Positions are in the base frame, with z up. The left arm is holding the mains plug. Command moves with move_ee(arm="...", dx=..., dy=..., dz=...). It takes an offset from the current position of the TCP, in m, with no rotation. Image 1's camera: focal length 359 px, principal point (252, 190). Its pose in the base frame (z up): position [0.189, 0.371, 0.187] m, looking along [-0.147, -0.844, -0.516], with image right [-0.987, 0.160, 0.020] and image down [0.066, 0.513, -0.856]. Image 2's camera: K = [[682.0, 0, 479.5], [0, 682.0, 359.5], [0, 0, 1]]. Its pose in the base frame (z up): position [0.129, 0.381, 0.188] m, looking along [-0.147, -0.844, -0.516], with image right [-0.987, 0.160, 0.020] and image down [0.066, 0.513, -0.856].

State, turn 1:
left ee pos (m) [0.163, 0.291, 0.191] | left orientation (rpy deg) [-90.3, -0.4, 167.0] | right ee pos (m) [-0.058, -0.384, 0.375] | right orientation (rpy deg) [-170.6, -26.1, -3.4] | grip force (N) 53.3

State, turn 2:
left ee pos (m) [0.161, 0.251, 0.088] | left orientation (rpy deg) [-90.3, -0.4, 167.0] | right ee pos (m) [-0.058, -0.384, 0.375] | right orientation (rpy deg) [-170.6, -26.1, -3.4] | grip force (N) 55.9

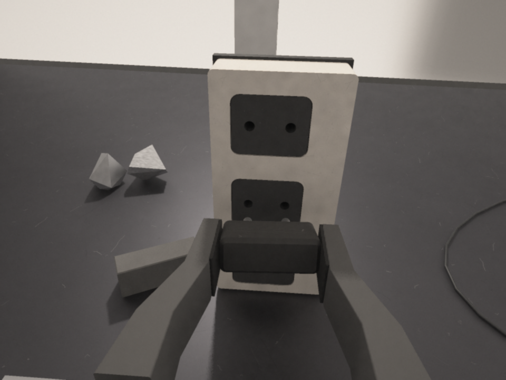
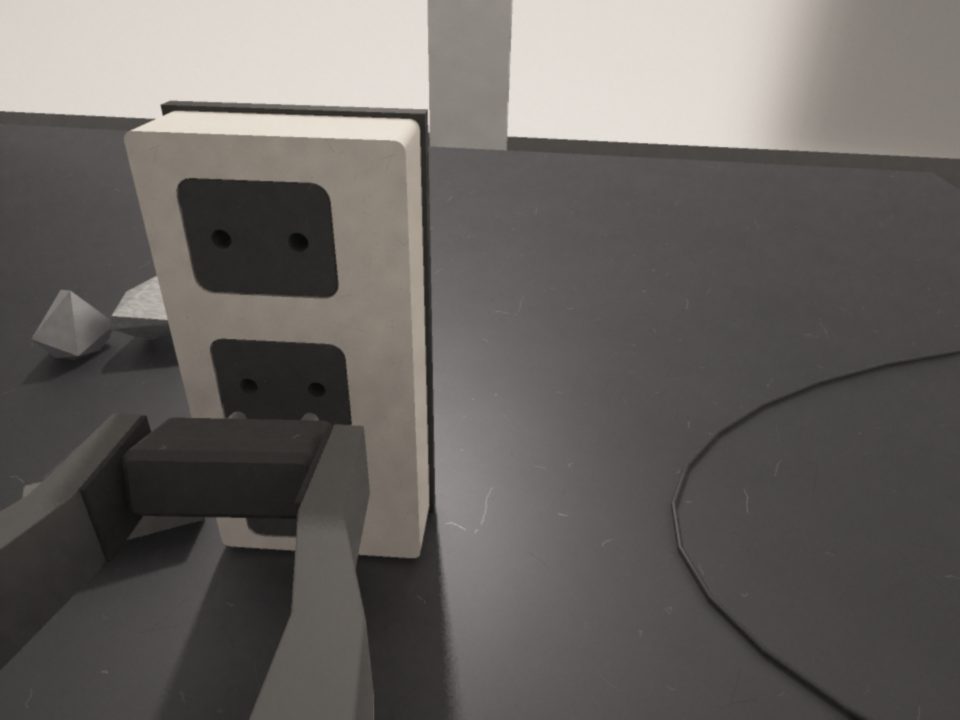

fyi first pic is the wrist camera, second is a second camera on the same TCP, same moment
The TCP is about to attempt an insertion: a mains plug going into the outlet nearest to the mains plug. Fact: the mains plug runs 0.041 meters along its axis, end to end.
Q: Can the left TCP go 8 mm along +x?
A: move_ee(arm="left", dx=0.008, dy=0.000, dz=0.000)

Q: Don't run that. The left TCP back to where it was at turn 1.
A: move_ee(arm="left", dx=0.002, dy=0.040, dz=0.103)

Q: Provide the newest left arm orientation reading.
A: [-90.3, -0.4, 167.0]

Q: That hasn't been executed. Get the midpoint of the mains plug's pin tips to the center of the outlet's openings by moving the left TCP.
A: move_ee(arm="left", dx=-0.002, dy=-0.009, dz=0.004)
